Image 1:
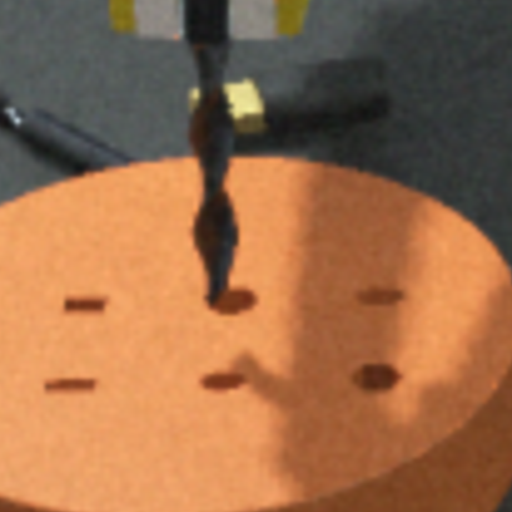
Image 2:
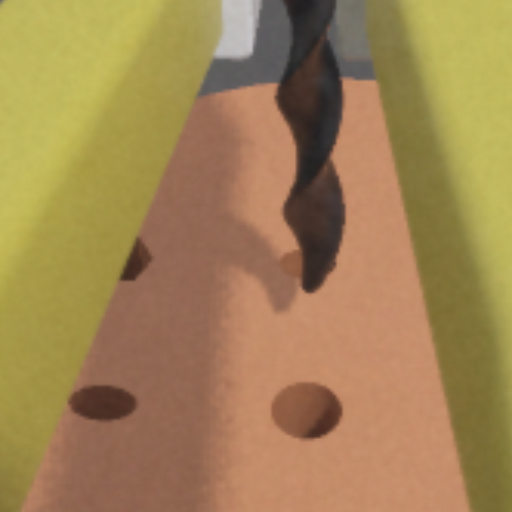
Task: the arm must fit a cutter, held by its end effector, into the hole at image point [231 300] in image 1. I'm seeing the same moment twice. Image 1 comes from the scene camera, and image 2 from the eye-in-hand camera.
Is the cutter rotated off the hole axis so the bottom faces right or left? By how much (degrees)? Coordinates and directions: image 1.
3° left
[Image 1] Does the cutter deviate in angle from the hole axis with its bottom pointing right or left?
left
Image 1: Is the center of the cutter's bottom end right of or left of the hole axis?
left
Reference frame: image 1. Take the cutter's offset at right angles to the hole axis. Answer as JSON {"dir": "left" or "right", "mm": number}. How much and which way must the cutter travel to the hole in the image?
{"dir": "right", "mm": 2}
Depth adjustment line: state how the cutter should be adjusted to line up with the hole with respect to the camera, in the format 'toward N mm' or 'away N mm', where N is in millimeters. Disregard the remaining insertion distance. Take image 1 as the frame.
away 13 mm
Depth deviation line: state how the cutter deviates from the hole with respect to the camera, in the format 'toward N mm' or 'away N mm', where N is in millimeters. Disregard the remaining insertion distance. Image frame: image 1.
toward 13 mm
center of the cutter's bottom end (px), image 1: (216, 292)
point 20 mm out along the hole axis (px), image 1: (222, 196)
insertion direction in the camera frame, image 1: [0.07, 0.84, 0.54]
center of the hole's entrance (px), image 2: (306, 410)
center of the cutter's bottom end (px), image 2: (315, 270)
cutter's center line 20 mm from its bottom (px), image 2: (311, 155)
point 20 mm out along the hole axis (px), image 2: (310, 307)
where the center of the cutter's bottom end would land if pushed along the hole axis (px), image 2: (313, 323)
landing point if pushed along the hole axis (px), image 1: (221, 346)
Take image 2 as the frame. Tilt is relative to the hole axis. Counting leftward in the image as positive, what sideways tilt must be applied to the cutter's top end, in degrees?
-3°
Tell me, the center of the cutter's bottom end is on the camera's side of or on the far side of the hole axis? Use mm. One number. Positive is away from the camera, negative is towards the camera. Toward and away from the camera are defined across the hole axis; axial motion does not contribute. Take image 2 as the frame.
13
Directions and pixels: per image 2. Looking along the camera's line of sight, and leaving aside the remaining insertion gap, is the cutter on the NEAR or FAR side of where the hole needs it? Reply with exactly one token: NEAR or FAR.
FAR
